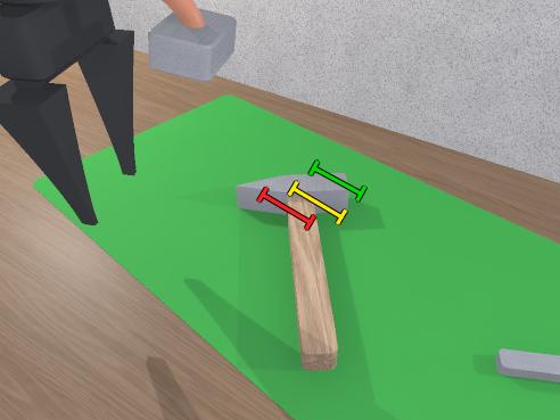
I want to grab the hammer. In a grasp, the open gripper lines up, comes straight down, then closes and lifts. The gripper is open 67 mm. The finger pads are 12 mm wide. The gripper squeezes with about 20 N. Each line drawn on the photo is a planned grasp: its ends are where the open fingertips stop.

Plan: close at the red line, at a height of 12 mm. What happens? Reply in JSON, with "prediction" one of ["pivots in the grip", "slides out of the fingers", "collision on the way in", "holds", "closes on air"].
{"prediction": "collision on the way in"}
